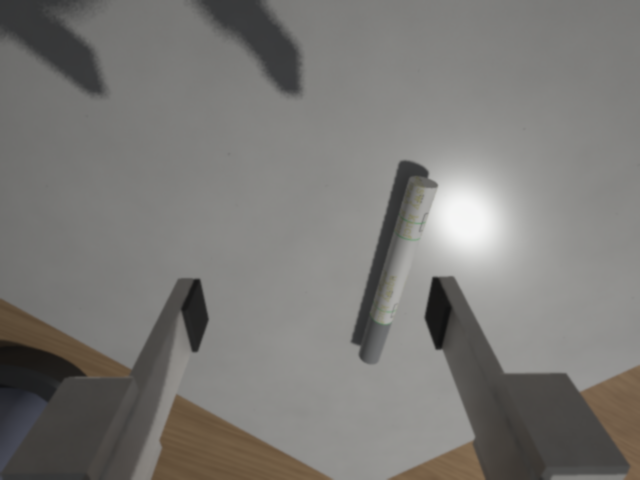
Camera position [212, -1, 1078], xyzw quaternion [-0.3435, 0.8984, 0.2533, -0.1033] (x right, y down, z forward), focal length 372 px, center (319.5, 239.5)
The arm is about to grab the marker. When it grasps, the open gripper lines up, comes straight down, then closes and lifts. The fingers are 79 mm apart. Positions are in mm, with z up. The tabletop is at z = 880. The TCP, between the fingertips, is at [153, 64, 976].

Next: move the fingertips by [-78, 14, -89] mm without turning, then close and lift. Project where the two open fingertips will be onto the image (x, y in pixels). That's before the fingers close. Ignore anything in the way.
[329, 281] and [451, 280]

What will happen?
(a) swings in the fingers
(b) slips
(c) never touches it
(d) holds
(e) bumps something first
d

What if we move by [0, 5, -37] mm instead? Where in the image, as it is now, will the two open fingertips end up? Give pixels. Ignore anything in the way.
[220, 249] and [397, 248]

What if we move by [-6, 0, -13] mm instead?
[226, 284] and [428, 282]

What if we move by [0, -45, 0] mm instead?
[286, 214] and [541, 213]

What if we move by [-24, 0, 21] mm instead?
[251, 378] and [490, 376]

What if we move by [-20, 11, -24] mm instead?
[243, 300] and [423, 298]

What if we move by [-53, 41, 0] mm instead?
[255, 412] and [431, 410]

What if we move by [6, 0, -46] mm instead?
[218, 224] and [392, 223]
